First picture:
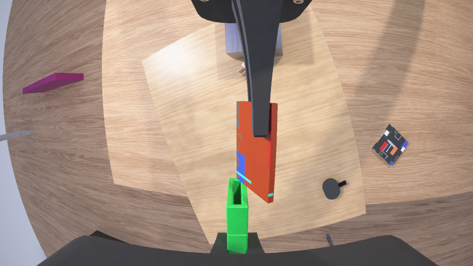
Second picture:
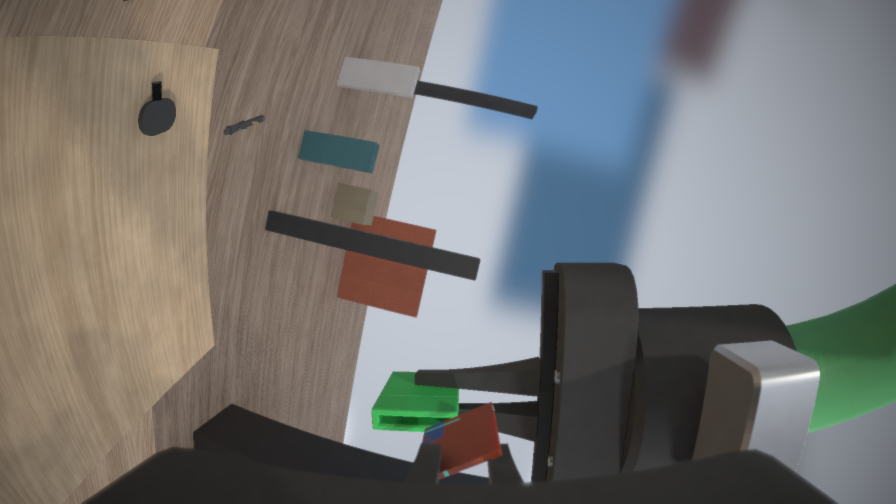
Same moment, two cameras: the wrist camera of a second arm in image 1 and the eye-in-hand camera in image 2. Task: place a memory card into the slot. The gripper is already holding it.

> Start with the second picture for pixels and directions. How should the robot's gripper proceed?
Turn the memory card 25° clockwise, as seen from its back end. Shift the memory card 14.9 mm left and 8.2 mm away from the camera. Then guide it straight in.
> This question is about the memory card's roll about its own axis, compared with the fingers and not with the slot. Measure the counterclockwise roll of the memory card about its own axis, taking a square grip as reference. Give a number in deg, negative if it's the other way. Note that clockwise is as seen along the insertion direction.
25
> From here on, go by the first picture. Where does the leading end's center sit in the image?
(252, 189)
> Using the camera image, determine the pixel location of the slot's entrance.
(237, 190)
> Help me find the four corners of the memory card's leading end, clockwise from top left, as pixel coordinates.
(236, 178), (241, 177), (273, 202), (267, 203)
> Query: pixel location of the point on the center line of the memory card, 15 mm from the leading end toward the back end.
(253, 150)
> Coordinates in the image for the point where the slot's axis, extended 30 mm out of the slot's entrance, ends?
(237, 124)
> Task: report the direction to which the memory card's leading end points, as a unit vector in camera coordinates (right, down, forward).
[0.00, 0.98, 0.18]
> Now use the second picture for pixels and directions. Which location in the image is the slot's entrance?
(413, 421)
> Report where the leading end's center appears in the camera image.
(458, 418)
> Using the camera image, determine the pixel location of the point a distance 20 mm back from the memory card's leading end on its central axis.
(458, 447)
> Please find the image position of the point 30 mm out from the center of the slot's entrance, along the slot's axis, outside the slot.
(401, 465)
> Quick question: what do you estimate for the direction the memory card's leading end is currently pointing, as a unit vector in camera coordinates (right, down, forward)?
[0.04, -0.02, 1.00]
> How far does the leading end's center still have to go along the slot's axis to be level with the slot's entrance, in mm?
8.0 mm
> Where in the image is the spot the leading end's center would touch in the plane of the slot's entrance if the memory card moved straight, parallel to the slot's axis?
(459, 408)
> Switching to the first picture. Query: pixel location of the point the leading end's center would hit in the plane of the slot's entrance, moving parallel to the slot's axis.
(252, 207)
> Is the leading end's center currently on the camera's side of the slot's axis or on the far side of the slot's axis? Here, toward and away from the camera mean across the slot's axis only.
camera's side
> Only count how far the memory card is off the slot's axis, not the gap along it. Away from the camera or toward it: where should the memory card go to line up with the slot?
Away from it
